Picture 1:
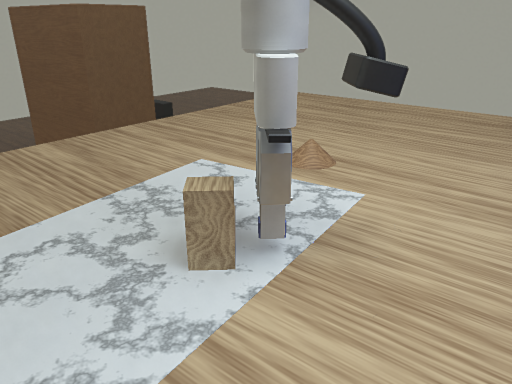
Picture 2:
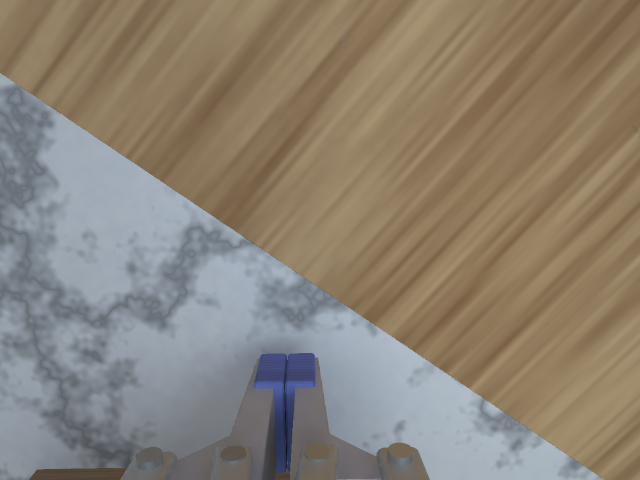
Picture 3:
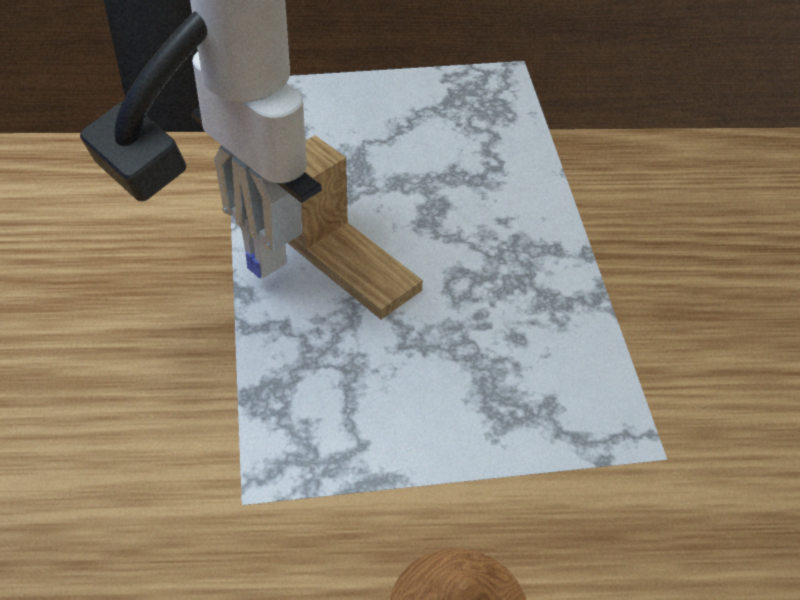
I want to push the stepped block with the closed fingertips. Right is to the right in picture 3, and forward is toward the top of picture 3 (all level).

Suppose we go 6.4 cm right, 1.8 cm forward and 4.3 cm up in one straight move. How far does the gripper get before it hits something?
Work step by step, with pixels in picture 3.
Path of the gripper's tip: [267, 265] to [359, 202]
Height above the table: 1.7 cm to 6.0 cm
After 2.7 cm, a finger hits the stepped block at [302, 183].
Answer: About 2.7 cm
